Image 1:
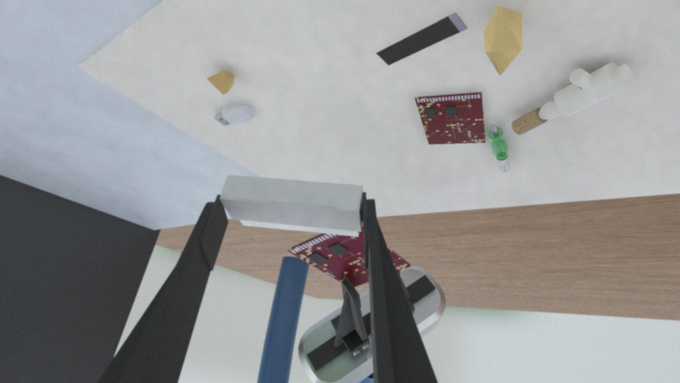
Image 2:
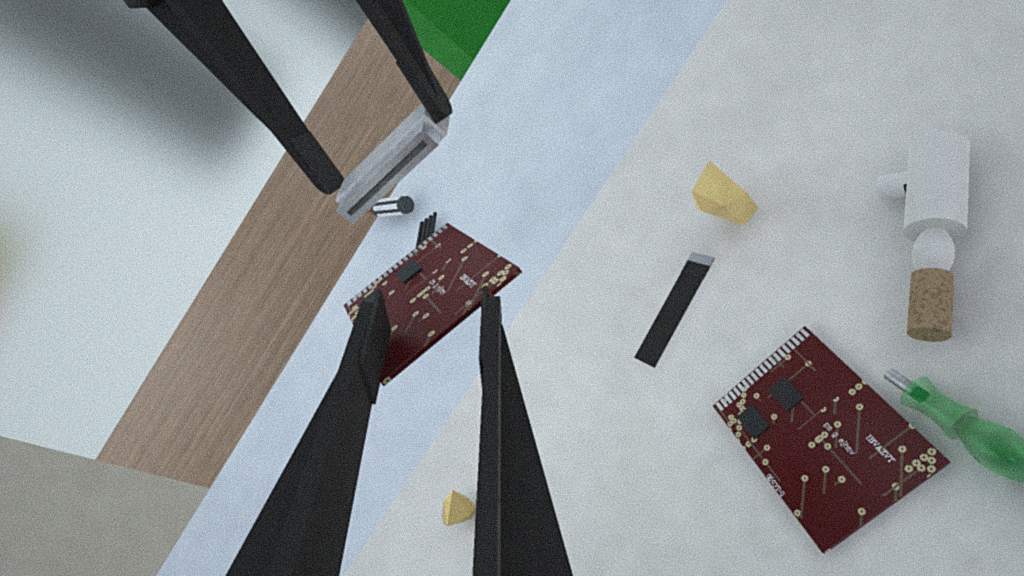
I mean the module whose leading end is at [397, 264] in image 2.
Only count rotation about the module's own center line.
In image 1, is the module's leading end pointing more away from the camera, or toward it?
toward

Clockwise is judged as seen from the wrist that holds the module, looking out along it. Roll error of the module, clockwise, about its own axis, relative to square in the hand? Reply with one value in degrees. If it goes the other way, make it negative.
-31.7

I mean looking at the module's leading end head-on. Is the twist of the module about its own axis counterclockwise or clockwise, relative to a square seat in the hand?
clockwise
